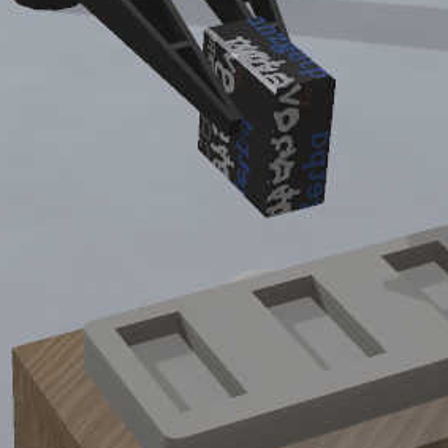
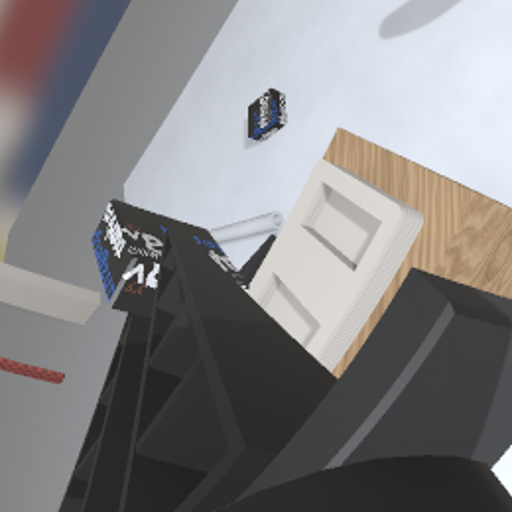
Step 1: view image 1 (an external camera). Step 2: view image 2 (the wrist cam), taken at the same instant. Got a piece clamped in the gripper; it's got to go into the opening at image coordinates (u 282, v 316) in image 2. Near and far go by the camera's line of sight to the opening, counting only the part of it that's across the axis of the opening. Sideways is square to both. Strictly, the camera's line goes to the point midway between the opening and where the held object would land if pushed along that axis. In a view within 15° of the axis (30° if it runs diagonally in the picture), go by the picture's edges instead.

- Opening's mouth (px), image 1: (317, 320)
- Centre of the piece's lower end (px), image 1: (259, 178)
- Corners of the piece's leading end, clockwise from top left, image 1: (202, 153), (251, 141), (318, 204), (267, 218)
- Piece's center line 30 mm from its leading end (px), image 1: (266, 77)
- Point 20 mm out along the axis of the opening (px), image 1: (323, 261)
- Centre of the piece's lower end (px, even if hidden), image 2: (216, 277)
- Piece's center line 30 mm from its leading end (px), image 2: (131, 255)
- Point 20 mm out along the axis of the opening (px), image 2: (241, 309)
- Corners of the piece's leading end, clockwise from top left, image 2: (208, 233), (249, 288), (225, 328), (189, 268)
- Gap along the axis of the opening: 44 mm
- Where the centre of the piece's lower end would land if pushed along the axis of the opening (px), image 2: (316, 298)
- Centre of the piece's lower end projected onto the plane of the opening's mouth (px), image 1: (249, 314)

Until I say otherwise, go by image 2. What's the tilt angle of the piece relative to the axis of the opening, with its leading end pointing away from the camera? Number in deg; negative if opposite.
0

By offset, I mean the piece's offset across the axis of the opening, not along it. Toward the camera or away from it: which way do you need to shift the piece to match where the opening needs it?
Away

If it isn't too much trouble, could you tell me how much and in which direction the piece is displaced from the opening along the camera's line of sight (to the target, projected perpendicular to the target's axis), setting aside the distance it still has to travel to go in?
17 mm toward the camera

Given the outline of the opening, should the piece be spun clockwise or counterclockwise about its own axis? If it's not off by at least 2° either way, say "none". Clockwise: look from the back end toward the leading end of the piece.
none

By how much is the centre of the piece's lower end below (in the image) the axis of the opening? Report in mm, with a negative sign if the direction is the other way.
-9

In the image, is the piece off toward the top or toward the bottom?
Top

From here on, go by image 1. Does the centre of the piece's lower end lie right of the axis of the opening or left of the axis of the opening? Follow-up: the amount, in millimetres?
Left, 19 mm
